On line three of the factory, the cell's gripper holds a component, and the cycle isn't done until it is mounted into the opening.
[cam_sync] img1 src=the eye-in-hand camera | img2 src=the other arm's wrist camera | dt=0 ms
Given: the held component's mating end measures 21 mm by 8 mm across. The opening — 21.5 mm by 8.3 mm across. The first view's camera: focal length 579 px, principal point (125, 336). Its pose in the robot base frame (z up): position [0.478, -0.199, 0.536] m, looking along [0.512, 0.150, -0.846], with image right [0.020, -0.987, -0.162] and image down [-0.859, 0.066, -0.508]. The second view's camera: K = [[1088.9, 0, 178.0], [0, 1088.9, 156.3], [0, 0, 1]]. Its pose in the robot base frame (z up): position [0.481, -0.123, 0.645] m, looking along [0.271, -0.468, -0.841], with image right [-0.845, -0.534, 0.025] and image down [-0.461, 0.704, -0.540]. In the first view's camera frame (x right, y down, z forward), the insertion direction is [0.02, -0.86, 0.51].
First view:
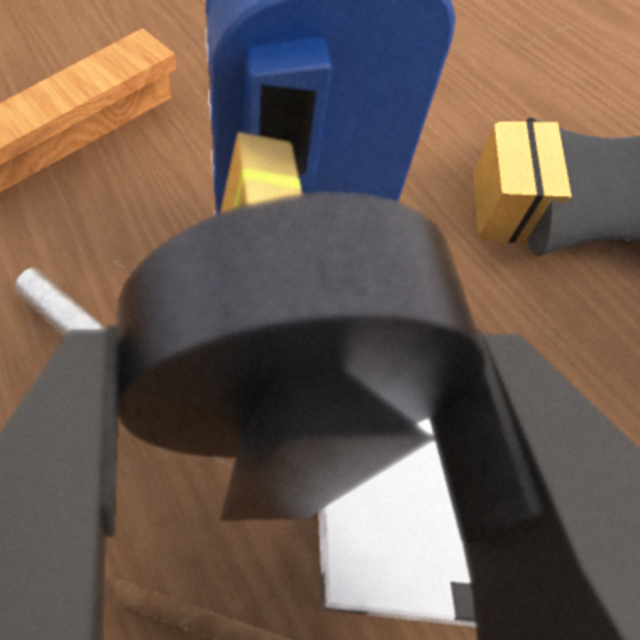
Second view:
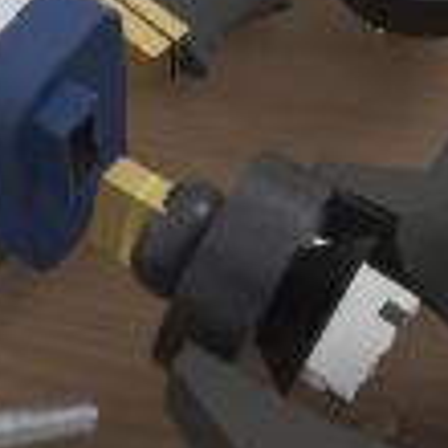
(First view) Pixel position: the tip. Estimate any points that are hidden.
(251, 180)
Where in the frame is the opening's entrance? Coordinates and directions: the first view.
(284, 138)
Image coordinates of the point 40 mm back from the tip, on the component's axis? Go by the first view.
(289, 429)
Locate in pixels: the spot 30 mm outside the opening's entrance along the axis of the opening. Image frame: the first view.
(311, 289)
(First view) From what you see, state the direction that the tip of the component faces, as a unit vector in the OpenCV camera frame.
[-0.02, -0.89, 0.45]
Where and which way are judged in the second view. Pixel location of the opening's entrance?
(84, 152)
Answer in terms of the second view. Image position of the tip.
(105, 195)
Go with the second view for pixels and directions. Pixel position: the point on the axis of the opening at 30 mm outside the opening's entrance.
(216, 226)
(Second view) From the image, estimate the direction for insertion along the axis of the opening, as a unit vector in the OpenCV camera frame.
[-0.85, -0.46, 0.27]
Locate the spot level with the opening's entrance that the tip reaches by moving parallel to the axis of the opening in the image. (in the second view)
(65, 173)
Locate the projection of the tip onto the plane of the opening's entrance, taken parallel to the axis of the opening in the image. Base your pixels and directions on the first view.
(246, 140)
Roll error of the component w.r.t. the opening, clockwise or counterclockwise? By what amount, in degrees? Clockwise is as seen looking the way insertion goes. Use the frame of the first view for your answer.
Clockwise, 9°
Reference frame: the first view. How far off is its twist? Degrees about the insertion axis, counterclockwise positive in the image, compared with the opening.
-9
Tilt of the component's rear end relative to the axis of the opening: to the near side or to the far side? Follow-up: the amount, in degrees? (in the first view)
Far side, 5°
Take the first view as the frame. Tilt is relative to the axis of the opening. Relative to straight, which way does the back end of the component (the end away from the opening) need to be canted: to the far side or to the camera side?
Camera side
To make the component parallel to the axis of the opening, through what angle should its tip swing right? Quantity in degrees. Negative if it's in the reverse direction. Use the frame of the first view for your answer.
1
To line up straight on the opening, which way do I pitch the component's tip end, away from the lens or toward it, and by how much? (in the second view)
Away from the lens, 5°
